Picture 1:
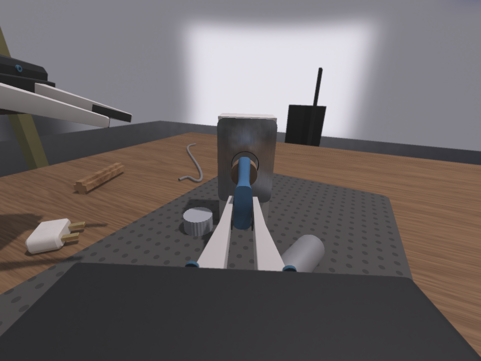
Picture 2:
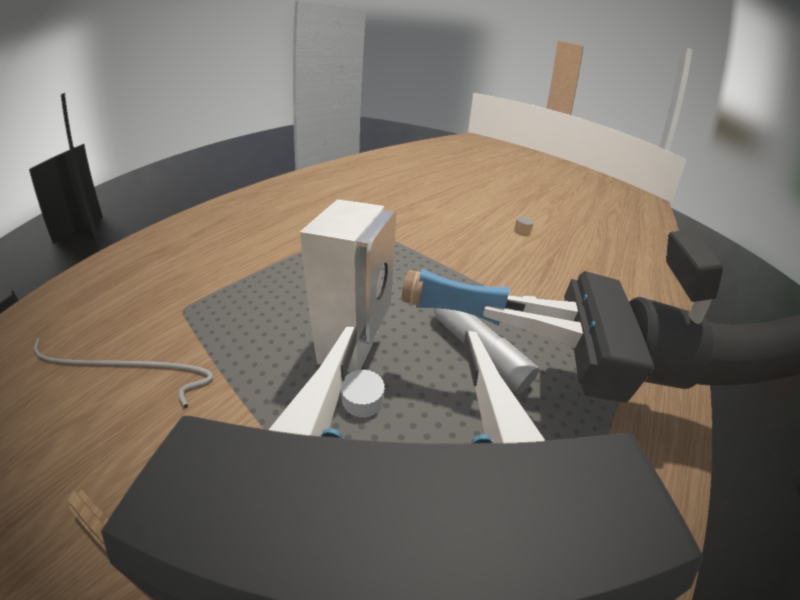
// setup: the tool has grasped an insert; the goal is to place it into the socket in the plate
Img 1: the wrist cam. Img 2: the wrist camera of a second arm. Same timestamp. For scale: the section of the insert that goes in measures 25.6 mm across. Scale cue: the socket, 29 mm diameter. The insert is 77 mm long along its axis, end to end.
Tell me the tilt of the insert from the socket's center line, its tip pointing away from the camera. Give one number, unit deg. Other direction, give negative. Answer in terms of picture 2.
0

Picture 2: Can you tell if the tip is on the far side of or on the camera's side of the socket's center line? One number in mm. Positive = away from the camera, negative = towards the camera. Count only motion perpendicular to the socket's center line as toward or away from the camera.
-1.2
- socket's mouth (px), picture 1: (245, 164)
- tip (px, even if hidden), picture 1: (244, 169)
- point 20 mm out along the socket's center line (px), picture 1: (244, 171)
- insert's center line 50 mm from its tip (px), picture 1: (243, 191)
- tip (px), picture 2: (405, 285)
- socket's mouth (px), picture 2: (382, 281)
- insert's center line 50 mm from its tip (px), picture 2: (469, 299)
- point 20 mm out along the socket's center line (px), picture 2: (406, 286)
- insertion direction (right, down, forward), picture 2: [-0.97, -0.21, 0.15]
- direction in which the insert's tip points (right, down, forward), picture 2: [-0.97, -0.21, 0.15]
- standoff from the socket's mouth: 19.3 mm
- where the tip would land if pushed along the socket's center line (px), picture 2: (382, 280)
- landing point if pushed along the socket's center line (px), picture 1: (244, 164)
